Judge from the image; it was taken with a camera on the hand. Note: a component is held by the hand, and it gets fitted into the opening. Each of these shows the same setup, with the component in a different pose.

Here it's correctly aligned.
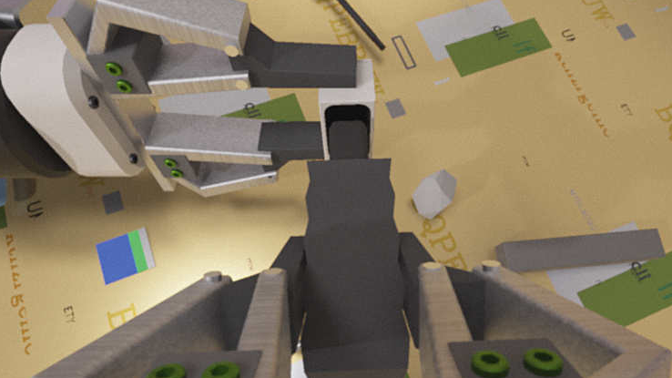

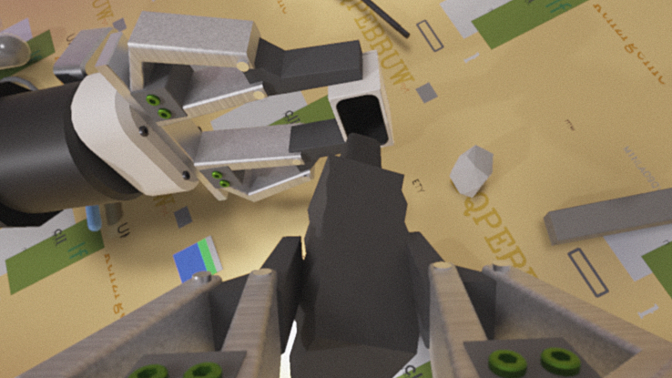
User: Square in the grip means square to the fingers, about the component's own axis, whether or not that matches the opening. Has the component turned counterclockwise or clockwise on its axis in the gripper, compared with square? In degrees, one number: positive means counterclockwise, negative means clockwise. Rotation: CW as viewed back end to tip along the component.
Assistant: -20

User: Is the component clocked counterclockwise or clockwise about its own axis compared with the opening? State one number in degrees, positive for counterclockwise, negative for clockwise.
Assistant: -32
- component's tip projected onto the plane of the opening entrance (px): (353, 132)
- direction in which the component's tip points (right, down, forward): [0.01, -0.72, 0.70]

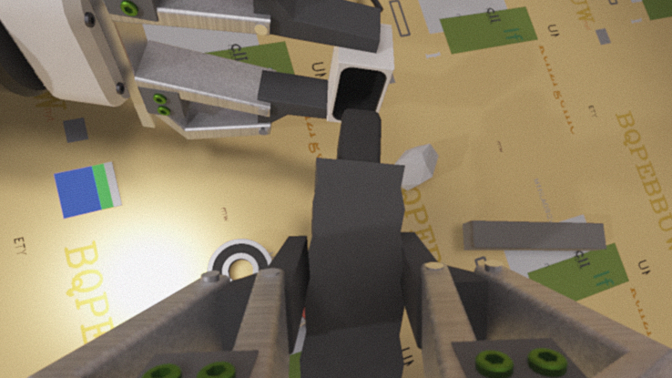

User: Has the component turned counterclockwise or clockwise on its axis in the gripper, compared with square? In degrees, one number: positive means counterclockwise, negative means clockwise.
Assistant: -6

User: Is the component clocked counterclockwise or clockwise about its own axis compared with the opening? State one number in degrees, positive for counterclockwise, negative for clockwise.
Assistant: 4
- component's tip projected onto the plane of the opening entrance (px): (358, 89)
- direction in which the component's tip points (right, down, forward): [0.04, -0.95, 0.32]
